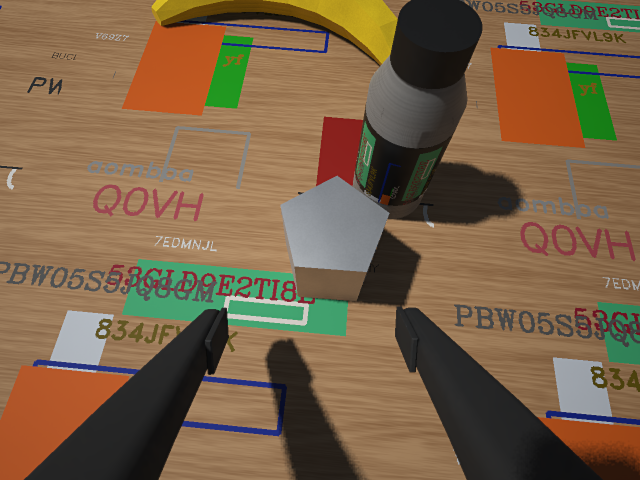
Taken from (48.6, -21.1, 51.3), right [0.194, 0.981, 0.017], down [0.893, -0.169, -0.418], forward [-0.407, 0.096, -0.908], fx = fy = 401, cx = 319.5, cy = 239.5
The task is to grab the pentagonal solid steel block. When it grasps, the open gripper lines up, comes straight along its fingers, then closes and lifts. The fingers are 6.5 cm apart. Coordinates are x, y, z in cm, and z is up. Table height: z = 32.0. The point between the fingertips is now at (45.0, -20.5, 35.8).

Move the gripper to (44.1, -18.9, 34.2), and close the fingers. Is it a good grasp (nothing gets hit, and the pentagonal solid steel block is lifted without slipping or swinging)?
No.

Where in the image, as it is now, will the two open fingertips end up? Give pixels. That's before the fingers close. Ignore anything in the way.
(268, 302) and (416, 301)

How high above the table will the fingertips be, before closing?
2.2 cm

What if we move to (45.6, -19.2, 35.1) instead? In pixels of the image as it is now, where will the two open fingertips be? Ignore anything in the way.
(265, 333) and (426, 331)

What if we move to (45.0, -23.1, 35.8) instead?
(157, 335) and (328, 334)

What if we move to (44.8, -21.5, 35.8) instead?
(201, 321) and (369, 320)
